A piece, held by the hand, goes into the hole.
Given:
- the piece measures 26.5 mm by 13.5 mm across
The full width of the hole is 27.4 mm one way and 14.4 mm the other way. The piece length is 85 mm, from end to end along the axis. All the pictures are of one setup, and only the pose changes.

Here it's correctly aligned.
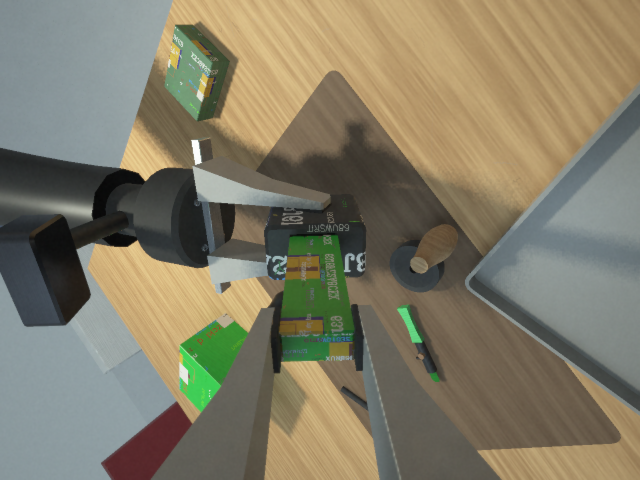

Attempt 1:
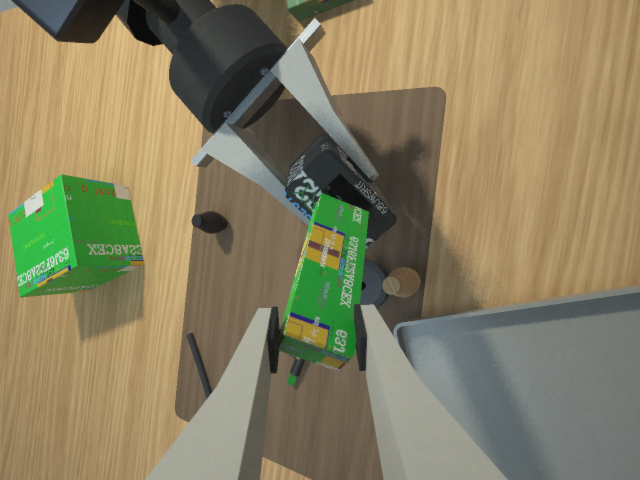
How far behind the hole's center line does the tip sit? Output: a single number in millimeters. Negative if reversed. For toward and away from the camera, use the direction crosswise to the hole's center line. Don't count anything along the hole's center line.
3
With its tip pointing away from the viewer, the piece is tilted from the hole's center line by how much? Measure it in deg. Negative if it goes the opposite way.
-15
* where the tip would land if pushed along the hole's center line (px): (339, 207)
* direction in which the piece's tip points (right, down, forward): [0.18, -0.67, 0.72]

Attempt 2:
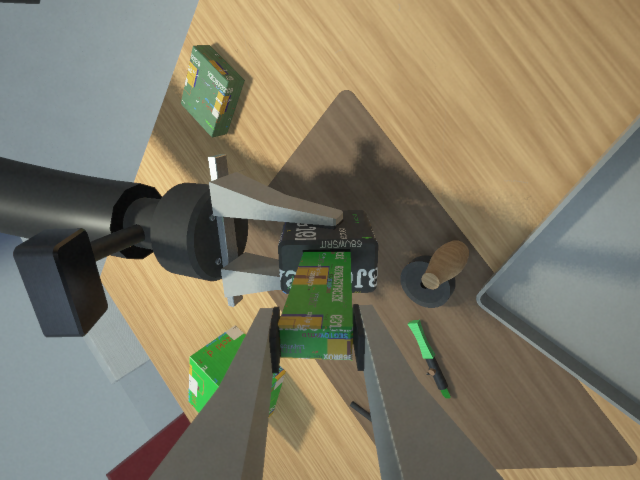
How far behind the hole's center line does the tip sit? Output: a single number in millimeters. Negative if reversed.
0
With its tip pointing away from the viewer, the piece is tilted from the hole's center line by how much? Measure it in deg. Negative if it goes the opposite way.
6
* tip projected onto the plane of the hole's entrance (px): (327, 260)
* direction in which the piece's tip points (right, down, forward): [0.09, -0.28, 0.96]

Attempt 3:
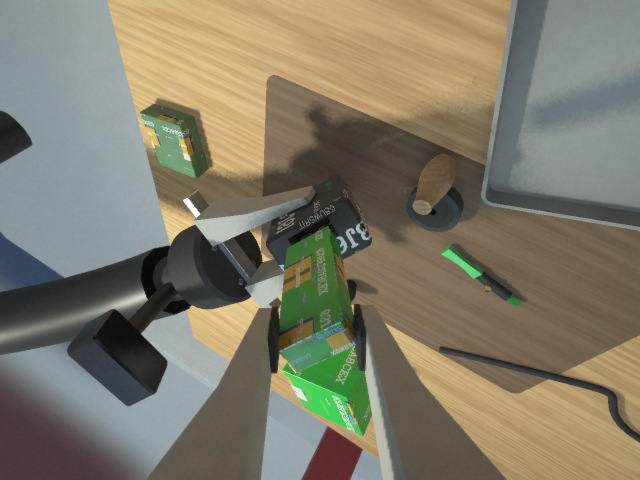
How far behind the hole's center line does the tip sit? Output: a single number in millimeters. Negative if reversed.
0
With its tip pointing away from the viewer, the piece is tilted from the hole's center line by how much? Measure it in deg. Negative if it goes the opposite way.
0
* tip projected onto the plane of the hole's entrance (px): (313, 237)
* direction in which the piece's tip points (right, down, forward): [-0.01, -0.41, 0.91]
